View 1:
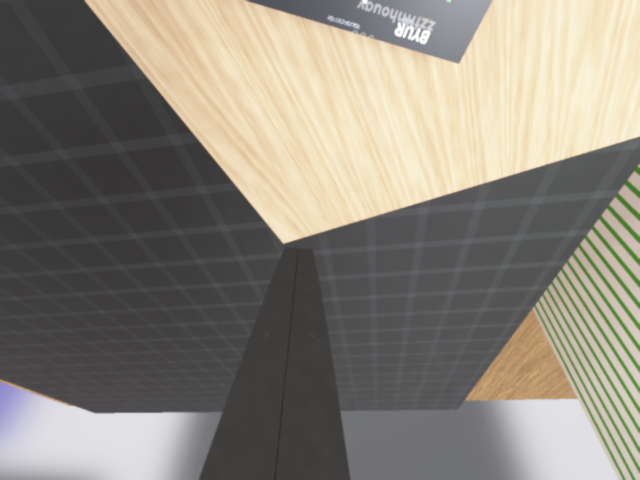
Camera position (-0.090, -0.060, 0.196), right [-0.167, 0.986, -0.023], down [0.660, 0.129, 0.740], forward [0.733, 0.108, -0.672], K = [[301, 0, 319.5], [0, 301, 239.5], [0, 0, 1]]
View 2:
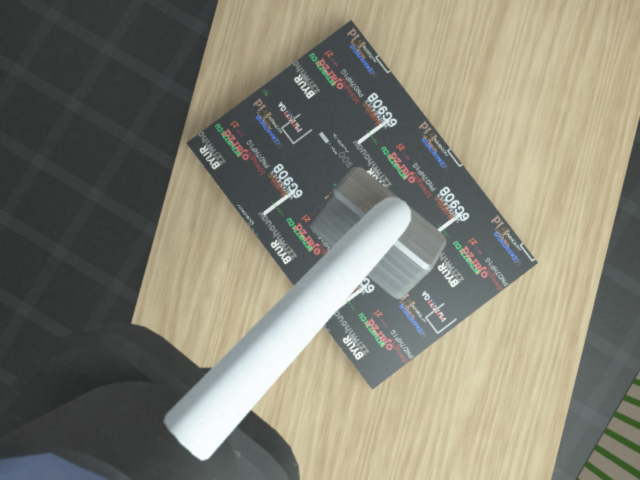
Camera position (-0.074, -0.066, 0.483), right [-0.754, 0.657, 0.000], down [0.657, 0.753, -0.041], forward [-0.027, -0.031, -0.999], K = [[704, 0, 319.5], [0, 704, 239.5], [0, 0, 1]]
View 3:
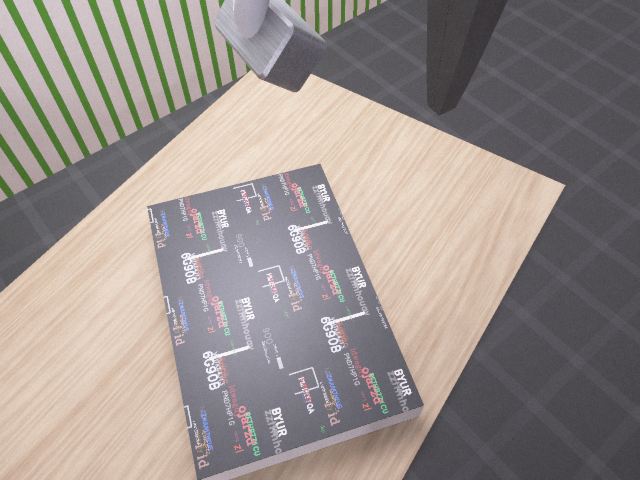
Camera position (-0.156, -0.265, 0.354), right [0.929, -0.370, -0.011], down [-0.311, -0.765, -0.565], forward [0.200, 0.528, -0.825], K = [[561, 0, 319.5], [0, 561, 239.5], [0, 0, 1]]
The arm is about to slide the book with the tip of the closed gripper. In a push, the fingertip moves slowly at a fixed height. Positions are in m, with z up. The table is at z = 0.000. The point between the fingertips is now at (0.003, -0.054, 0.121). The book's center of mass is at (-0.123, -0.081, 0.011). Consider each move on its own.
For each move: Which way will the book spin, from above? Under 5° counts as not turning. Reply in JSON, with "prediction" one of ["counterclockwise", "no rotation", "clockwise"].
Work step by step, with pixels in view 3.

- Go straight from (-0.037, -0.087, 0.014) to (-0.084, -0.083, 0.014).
Center of mass: (270, 301)
Path: (387, 266) to (324, 284)
The line of the push goes through the center of mass.
That leaves almost no lever to turn it.
Answer: {"prediction": "no rotation"}

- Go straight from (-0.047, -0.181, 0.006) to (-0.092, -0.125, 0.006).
Center of mass: (270, 301)
Path: (437, 397) to (337, 345)
Looking along the push, its line passes 0.003 m left of the center of mass.
The fingertip meets that side 47° from head-on, so it slides along it, and the force ends up left of the center of mass.
That turns it clockwise.
Answer: {"prediction": "clockwise"}

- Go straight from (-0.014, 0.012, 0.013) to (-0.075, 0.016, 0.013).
Center of mass: (270, 301)
Path: (360, 162) to (288, 180)
Looking along the push, its line passes 0.100 m right of the center of mass.
Pushing on the right turns it counterclockwise.
Answer: {"prediction": "counterclockwise"}

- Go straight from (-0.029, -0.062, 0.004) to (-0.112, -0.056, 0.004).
Center of mass: (270, 301)
Path: (382, 243) to (274, 273)
Looking along the push, its line passes 0.025 m right of the center of mass.
Pushing on the right turns it counterclockwise.
Answer: {"prediction": "counterclockwise"}

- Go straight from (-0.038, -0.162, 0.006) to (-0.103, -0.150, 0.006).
Center of mass: (270, 301)
Path: (436, 364) to (336, 385)
Looking along the push, its line passes 0.065 m left of the center of mass.
Pushing on the left turns it clockwise.
Answer: {"prediction": "clockwise"}

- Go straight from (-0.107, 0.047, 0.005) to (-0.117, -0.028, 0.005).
Center of mass: (270, 301)
Path: (239, 171) to (256, 245)
The line of the push goes through the center of mass.
That leaves almost no lever to turn it.
Answer: {"prediction": "no rotation"}

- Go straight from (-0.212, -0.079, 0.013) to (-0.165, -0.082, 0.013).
Center of mass: (270, 301)
Path: (141, 343) to (212, 323)
Looking along the push, its line passes 0.004 m right of the center of mass.
That leaves almost no lever to turn it.
Answer: {"prediction": "no rotation"}
